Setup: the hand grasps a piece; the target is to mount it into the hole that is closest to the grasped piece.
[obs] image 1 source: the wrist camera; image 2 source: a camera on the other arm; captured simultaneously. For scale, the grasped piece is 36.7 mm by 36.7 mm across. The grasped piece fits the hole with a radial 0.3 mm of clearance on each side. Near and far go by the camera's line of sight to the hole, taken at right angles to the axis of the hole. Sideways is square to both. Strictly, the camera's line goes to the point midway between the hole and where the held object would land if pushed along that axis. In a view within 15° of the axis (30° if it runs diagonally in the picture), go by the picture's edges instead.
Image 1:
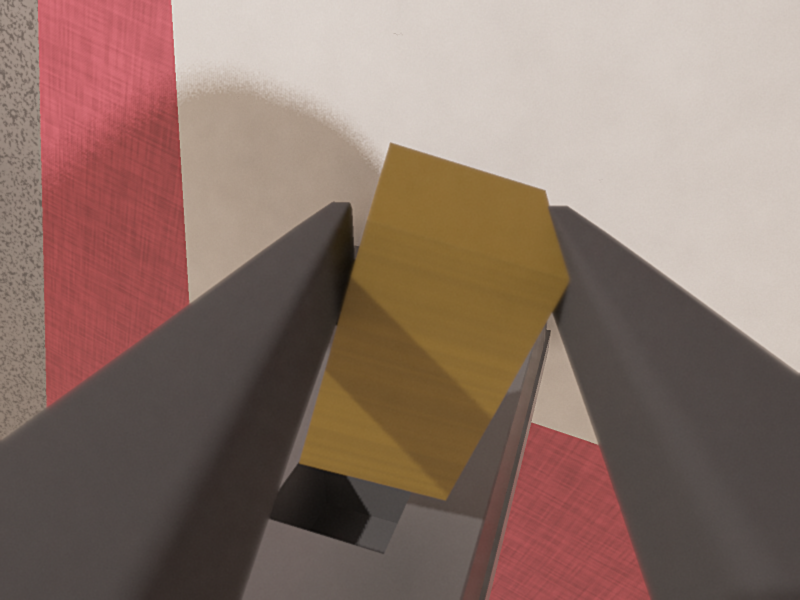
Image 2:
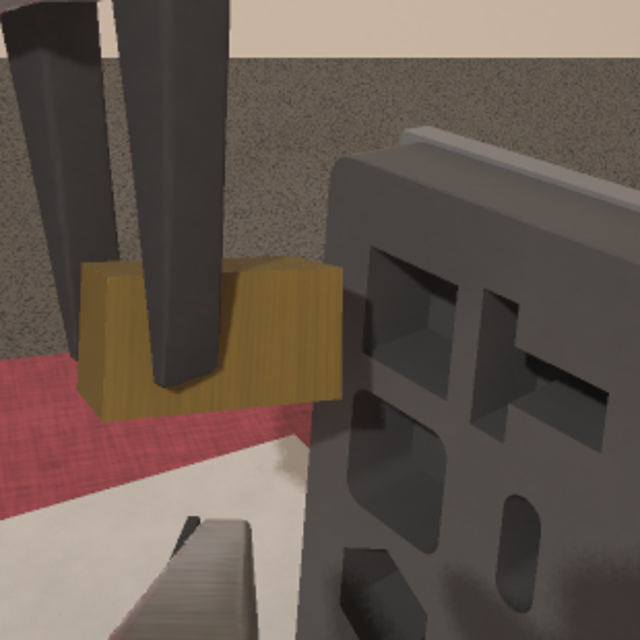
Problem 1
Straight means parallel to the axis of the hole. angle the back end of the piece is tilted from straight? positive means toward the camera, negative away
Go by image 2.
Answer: -14°
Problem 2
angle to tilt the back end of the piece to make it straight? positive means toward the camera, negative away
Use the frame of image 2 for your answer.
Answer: +14°
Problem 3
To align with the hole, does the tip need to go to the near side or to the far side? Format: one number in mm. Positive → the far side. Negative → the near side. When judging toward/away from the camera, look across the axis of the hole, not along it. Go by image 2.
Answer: -9
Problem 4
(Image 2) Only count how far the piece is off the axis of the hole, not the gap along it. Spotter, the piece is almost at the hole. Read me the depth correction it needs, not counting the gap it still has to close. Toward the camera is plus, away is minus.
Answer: +9 mm
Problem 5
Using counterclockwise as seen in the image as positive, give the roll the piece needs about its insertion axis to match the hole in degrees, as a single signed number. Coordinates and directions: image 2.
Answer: -16
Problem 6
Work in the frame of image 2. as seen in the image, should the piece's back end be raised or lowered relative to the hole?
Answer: it should be lowered.
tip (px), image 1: (381, 424)
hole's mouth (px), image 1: (348, 485)
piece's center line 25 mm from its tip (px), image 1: (408, 358)
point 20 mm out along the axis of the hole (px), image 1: (344, 433)
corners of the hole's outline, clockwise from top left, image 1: (320, 432), (426, 458), (383, 554), (259, 516)
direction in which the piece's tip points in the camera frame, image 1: [-0.27, 0.77, 0.58]
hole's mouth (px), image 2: (407, 320)
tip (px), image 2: (316, 322)
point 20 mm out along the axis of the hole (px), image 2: (361, 336)
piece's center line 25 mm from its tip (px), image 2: (239, 327)
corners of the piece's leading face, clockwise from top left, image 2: (294, 255), (342, 267), (341, 398), (292, 372)
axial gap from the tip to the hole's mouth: 28 mm
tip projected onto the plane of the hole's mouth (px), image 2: (380, 301)
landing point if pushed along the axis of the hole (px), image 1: (383, 500)
